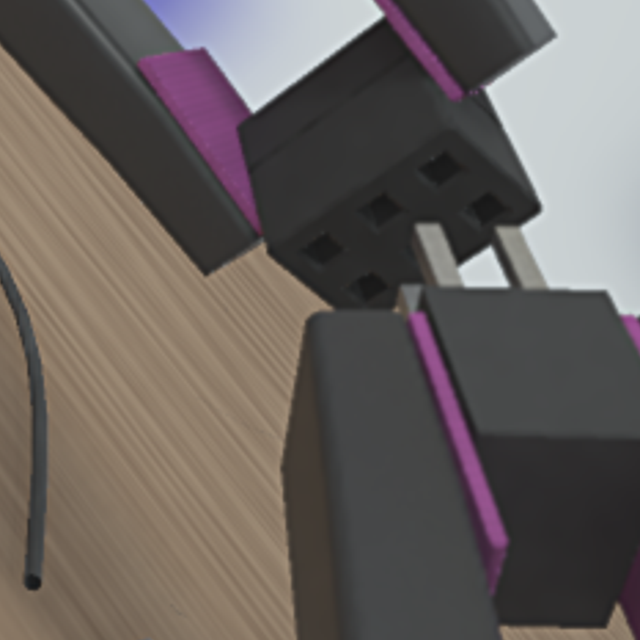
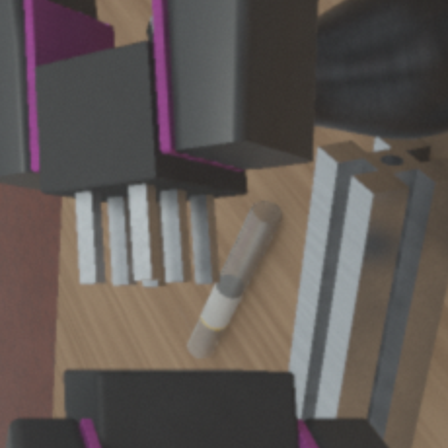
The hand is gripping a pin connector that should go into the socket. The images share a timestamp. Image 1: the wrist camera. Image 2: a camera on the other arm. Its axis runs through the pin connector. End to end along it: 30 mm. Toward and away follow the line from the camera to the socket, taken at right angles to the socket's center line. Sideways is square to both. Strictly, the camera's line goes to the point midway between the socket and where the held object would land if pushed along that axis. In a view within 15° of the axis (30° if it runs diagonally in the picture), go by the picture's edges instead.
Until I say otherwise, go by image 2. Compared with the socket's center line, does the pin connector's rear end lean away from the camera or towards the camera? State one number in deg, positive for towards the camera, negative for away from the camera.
1

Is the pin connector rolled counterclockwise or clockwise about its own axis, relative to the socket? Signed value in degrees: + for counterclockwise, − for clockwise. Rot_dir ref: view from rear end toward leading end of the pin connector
42

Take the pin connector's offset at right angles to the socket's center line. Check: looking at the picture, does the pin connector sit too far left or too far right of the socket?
Too far left

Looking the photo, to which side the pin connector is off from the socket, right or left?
Left

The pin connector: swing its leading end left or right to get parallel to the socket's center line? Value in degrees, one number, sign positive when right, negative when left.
-1

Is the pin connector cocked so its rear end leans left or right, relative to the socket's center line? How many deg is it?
1° left

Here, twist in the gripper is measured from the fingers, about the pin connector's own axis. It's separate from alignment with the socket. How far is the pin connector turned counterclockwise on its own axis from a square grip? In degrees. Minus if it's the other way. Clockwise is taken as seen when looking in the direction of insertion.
-2

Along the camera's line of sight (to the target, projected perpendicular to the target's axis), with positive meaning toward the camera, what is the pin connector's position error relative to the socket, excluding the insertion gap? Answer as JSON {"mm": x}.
{"mm": 0.9}

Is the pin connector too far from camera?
No
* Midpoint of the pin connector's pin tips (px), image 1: (449, 295)
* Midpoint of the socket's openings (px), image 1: (404, 232)
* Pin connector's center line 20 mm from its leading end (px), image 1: (509, 446)
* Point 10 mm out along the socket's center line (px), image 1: (427, 296)
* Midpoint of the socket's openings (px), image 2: (172, 370)
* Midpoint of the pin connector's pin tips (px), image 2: (151, 283)
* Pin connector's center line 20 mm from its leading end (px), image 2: (142, 138)
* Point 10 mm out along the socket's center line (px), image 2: (168, 295)
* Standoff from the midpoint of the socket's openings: 11.7 mm
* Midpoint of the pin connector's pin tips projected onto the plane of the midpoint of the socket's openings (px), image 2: (155, 370)
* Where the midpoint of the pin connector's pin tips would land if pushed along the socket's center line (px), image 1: (420, 220)
